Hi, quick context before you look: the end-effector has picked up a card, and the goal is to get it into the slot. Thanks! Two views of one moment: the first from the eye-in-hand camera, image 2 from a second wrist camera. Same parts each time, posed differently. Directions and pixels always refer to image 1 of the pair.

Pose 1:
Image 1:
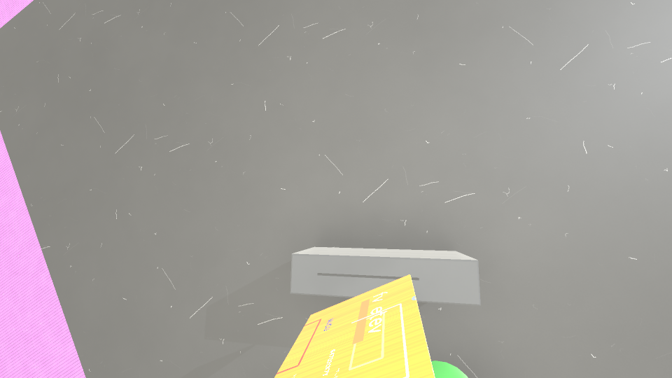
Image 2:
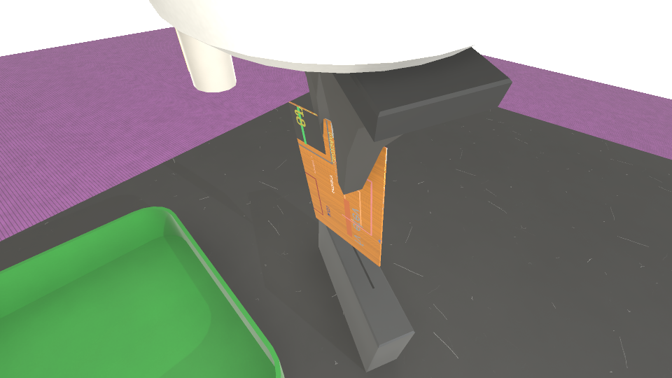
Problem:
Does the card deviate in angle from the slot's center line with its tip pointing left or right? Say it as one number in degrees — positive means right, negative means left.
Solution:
0
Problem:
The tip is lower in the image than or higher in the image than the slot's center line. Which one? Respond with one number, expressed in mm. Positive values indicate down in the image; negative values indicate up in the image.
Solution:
+7
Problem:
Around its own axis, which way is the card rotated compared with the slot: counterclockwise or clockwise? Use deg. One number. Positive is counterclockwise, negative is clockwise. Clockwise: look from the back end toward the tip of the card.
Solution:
+25
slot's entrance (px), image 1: (366, 276)

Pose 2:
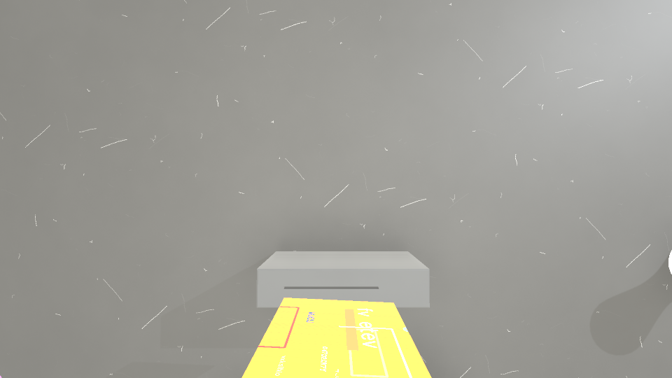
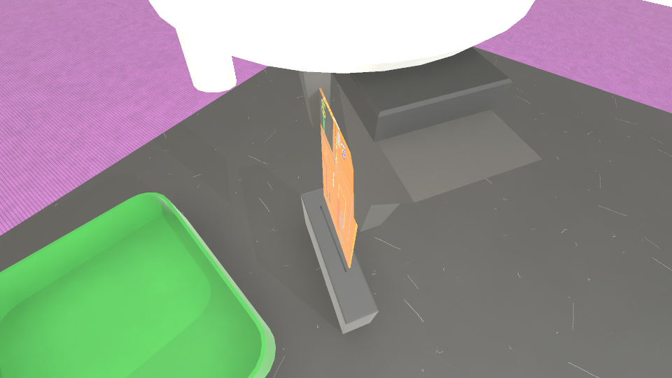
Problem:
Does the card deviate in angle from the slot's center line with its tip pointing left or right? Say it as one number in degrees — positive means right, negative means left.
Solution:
0
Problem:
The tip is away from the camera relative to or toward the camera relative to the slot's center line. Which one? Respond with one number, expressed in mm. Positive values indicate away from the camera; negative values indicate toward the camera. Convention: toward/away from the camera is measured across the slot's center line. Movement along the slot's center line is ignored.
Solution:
-1
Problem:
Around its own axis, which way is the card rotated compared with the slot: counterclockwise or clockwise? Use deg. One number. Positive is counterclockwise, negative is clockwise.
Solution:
-3
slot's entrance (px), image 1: (331, 287)

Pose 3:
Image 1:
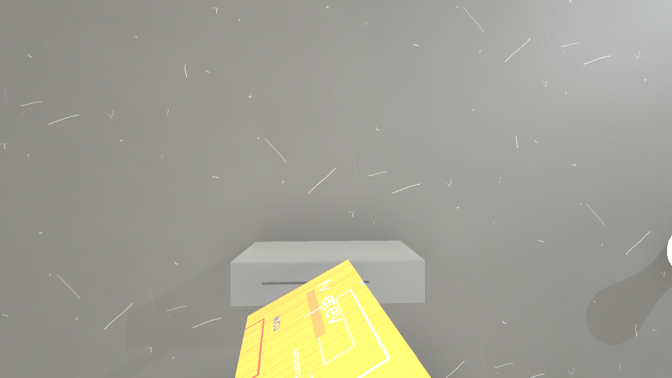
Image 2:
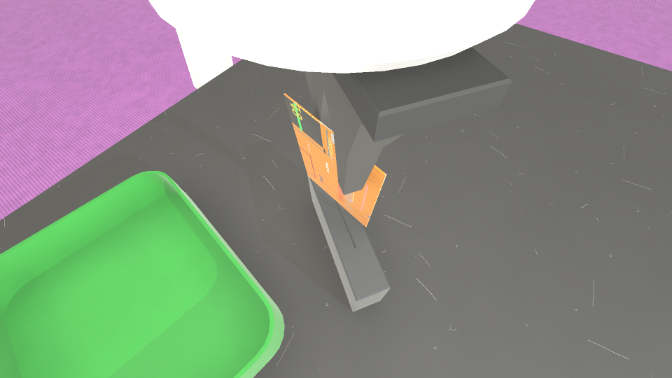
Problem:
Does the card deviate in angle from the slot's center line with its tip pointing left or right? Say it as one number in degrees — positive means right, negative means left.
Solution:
-11
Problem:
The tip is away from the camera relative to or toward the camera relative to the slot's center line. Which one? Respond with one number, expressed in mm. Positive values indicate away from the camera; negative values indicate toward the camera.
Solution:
+2
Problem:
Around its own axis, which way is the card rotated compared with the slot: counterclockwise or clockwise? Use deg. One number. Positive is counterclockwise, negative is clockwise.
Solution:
+27
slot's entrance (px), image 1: (315, 282)

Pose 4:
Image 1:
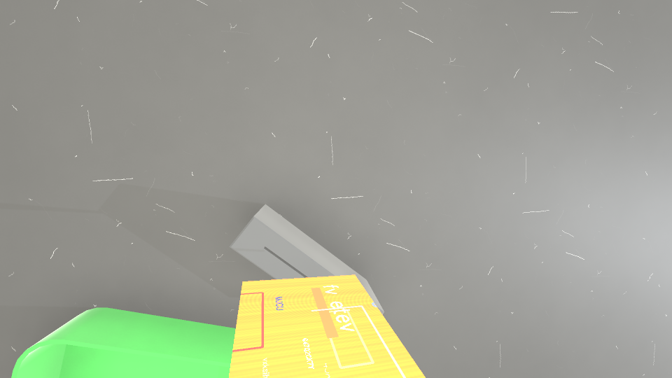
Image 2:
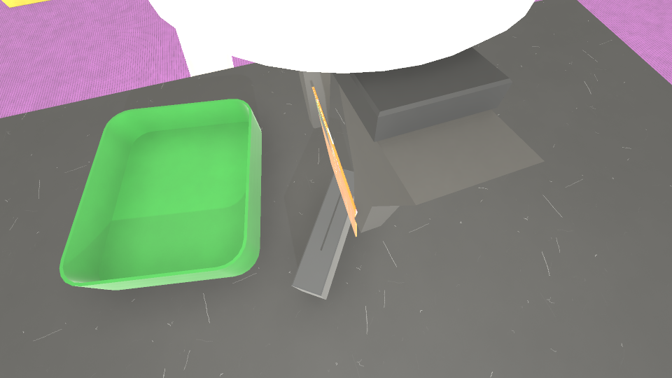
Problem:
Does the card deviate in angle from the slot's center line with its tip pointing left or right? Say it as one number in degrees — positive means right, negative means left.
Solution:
-8
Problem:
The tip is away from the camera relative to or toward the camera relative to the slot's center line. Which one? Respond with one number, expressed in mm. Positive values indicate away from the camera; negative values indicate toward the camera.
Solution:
-9
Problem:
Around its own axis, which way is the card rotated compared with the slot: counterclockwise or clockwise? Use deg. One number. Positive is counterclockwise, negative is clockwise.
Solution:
+35
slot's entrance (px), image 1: (302, 274)

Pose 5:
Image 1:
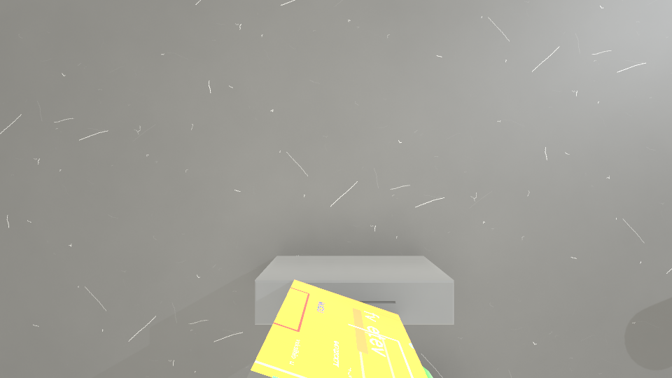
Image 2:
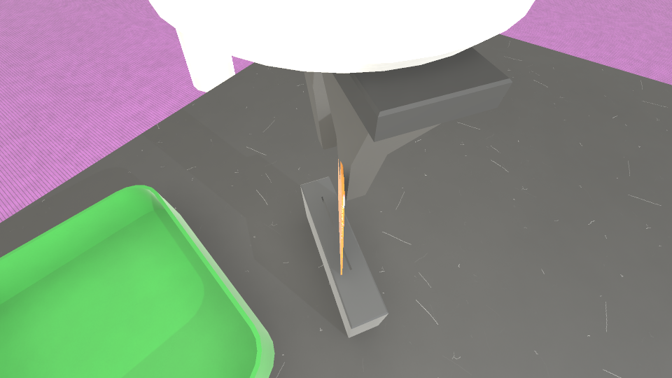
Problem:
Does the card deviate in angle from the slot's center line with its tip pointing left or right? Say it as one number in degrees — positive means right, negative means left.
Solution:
0
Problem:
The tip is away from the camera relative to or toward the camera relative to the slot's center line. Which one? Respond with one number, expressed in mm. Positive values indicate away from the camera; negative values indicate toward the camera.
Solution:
-2
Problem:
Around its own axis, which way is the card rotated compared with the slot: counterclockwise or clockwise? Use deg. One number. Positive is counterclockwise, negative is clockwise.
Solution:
-19
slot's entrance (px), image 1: (340, 302)
